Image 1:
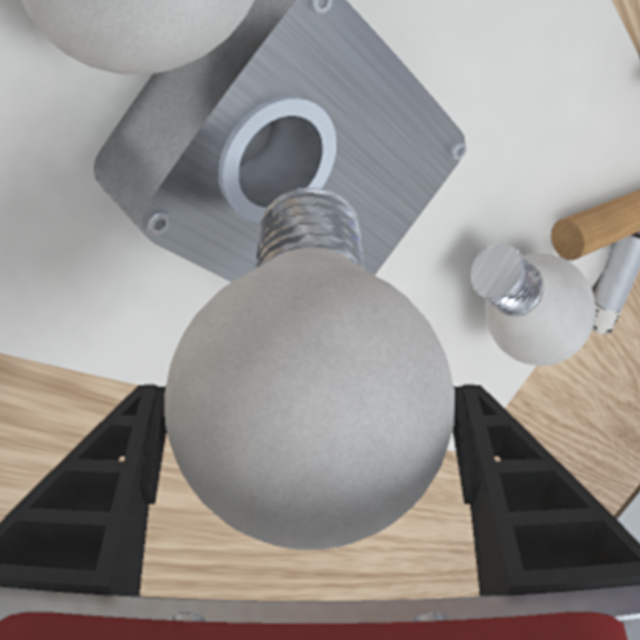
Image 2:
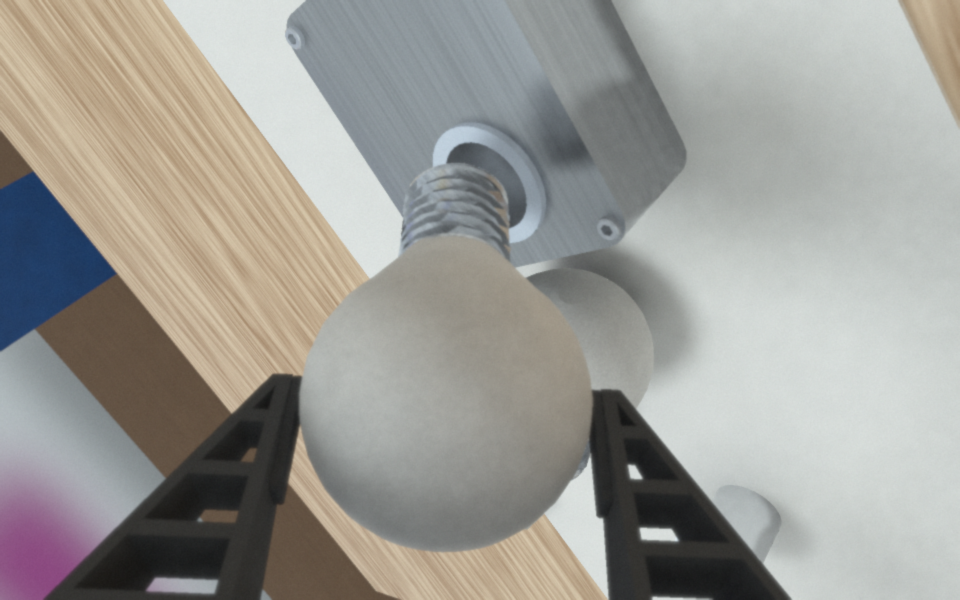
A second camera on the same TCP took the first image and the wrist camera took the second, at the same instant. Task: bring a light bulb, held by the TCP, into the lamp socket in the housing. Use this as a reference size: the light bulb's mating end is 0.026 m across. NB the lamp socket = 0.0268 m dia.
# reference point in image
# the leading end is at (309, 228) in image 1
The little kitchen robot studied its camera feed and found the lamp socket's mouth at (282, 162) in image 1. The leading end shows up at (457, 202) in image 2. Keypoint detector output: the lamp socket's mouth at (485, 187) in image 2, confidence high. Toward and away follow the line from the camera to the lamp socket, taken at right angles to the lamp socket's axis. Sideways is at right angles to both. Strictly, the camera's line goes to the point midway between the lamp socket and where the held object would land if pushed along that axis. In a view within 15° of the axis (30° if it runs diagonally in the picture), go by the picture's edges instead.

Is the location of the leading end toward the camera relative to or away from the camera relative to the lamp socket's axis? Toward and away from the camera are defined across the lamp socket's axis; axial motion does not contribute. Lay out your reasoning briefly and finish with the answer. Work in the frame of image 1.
Image 1: leading end at (309, 228), lamp socket at (282, 162)
Image 2: leading end at (457, 202), lamp socket at (485, 187)
Let g be the gap along the axis, d the offset away from image 1's camera, and s the offset downward in image 1
s ≈ 9.3 mm
In image 1 it looks 15.3 mm out along the axis: 0.67 g + 0.74 d - 0.03 s = 15.3
In image 2 it looks 7.6 mm out along the axis: 0.77 g - 0.17 d - 0.62 s = 7.6
Solving: g = 18.3 mm, d = 4.4 mm
Answer: away
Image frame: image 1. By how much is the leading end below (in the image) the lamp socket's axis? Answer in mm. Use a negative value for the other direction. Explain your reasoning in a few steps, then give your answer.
Leading end at (309, 228), lamp socket at (282, 162)
Gap along the axis ≈ 18.4 mm
Pushed straight in, it lands at (270, 197)
Its miss has a component of 34.9 px down in the image
Scale that way ≈ 3.75 px/mm
Offset = 34.9 / 3.75 = 9.3 mm
Answer: 9.3
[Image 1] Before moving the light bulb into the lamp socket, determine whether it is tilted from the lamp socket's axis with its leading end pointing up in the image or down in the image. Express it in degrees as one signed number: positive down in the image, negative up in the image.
-26
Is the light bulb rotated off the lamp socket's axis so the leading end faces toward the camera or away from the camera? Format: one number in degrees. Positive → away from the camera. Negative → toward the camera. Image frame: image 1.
24
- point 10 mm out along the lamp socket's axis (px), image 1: (303, 177)
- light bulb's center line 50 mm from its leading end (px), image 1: (309, 372)
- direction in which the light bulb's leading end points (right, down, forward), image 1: [0.00, -0.69, 0.72]
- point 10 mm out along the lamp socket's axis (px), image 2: (463, 206)
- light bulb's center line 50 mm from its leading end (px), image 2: (448, 365)
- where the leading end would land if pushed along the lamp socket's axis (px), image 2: (500, 165)
